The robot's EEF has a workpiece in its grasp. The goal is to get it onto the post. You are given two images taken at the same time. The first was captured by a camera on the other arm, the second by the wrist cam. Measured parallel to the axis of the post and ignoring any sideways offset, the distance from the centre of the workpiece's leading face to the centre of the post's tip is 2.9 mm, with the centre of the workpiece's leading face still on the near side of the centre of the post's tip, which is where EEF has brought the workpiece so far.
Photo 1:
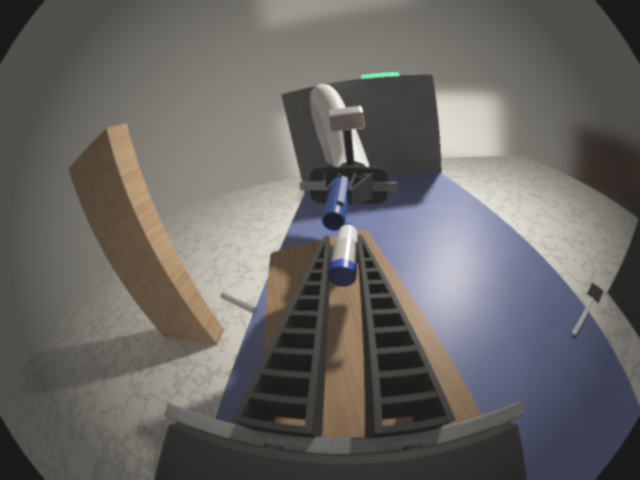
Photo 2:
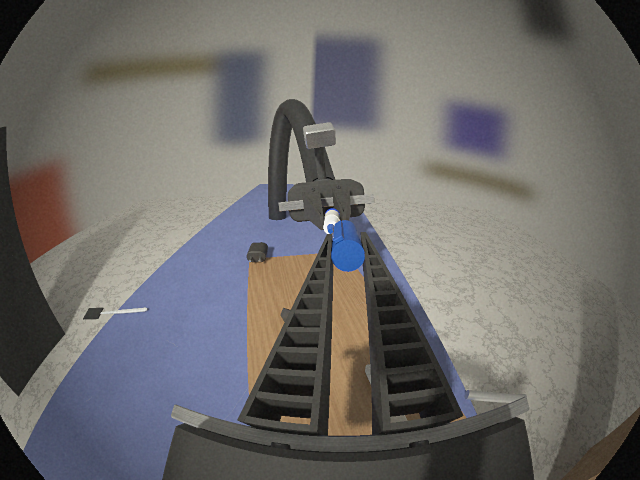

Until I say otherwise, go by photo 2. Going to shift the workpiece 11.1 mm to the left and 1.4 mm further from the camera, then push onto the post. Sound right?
No. Tilt the workpiece's tail end 4° further from the camera, pivoting on its leading end. Then make that move, and push it straight on.
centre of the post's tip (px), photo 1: [349, 224]
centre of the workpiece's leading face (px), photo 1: [333, 221]
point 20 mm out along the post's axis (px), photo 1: [350, 211]
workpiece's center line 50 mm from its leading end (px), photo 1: [339, 189]
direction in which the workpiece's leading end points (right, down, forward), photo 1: [-0.16, 0.64, -0.75]
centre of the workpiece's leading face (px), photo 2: [345, 231]
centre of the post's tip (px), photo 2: [330, 231]
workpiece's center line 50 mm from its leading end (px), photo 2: [347, 251]
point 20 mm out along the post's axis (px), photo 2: [329, 240]
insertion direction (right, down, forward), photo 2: [0.08, -0.33, 0.94]
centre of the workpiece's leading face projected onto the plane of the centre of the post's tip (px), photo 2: [345, 230]
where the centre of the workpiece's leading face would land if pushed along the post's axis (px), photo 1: [332, 223]

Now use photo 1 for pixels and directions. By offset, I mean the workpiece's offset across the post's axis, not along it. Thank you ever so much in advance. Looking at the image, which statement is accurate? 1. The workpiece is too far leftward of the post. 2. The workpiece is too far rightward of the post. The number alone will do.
1

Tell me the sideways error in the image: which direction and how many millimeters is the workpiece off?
Left, 11.1 mm
